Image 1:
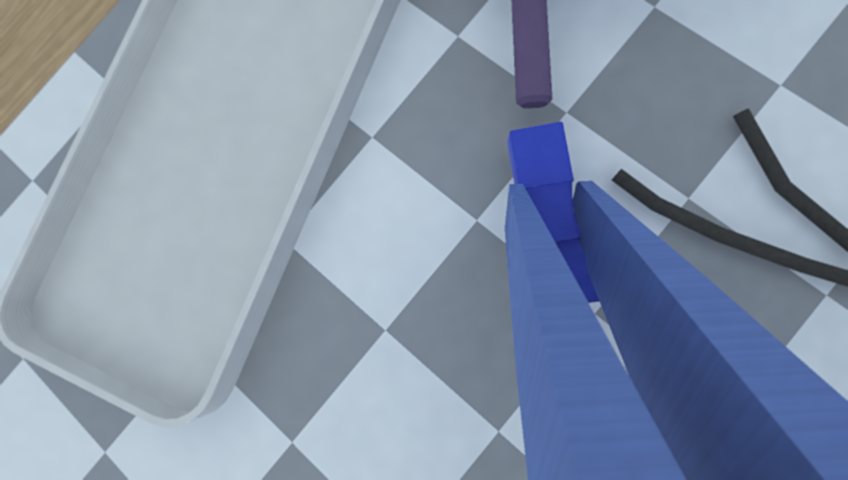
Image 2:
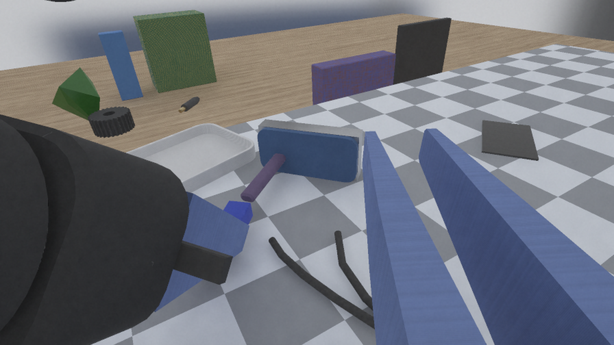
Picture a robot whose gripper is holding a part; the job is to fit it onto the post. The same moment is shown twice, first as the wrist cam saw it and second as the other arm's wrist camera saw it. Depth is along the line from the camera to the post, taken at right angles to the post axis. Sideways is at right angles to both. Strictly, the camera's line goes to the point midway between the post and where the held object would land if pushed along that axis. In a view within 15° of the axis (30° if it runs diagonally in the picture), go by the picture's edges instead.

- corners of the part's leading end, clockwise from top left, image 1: (509, 130), (563, 120), (556, 134), (506, 143)
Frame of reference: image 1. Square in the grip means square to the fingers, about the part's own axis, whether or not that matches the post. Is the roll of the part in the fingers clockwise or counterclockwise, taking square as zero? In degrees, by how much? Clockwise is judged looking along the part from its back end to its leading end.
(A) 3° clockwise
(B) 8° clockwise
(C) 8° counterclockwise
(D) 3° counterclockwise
C
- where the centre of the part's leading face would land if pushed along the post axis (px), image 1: (532, 108)
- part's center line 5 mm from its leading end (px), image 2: (238, 212)
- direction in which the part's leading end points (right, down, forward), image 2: [0.20, -0.57, 0.80]
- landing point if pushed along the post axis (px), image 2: (246, 201)
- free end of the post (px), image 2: (246, 198)
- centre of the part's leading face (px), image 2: (241, 208)
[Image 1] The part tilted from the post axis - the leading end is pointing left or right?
left
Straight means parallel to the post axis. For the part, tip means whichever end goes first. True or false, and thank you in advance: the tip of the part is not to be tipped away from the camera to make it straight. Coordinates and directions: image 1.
False
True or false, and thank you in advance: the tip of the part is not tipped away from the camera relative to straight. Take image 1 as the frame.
True
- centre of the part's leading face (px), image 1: (533, 132)
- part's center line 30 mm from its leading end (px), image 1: (550, 222)
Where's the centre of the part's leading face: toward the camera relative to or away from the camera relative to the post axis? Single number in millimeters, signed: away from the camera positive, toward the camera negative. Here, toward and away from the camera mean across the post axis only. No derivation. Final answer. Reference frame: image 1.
2.5
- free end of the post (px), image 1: (534, 105)
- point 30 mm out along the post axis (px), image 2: (225, 225)
